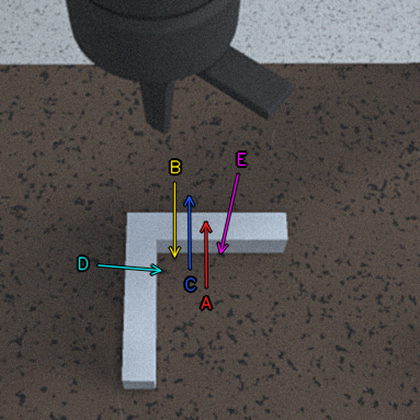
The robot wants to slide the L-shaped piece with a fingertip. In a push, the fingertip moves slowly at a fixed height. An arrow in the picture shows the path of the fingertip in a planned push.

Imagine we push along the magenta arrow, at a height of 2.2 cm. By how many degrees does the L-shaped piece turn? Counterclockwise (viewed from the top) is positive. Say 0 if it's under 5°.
-17
